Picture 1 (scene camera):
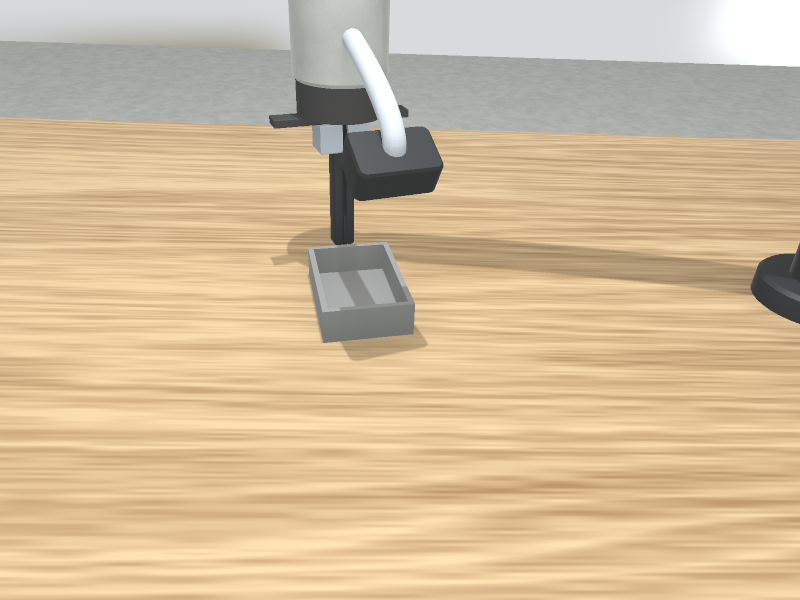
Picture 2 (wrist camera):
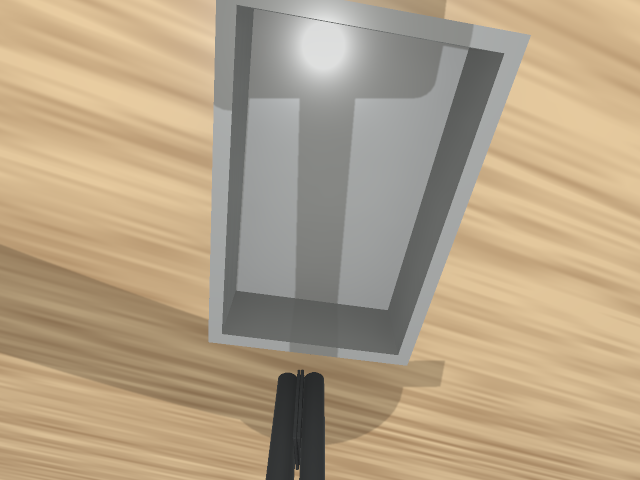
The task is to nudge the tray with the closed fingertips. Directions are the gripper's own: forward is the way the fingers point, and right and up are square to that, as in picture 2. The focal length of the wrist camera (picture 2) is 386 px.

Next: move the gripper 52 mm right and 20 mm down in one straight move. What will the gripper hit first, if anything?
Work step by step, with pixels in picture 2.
Path of the gripper's tip: [301, 385] to [437, 418]
Height above the table: 14 mm to 14 mm
Nothing is in the way.
Answer: Nothing
